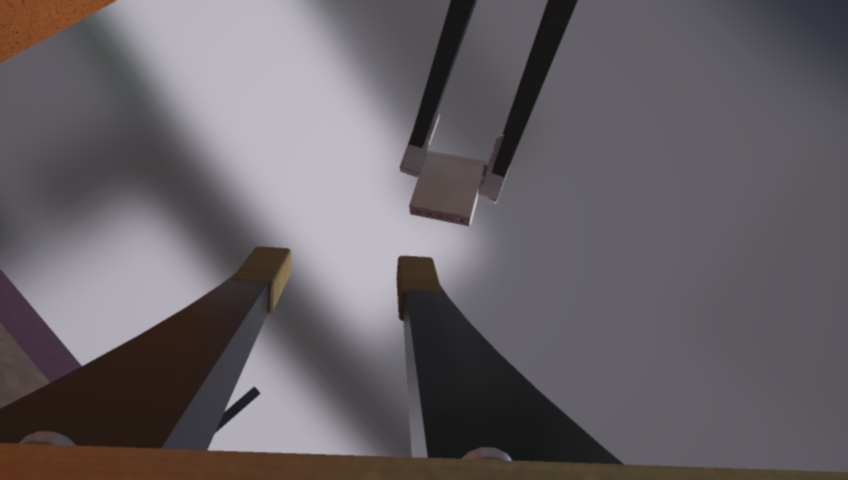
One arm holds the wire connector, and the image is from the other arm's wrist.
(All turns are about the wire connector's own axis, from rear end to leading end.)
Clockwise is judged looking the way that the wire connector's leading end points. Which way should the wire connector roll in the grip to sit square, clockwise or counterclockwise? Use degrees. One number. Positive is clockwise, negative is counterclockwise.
-12
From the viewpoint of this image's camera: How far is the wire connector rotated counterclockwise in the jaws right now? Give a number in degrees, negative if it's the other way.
12
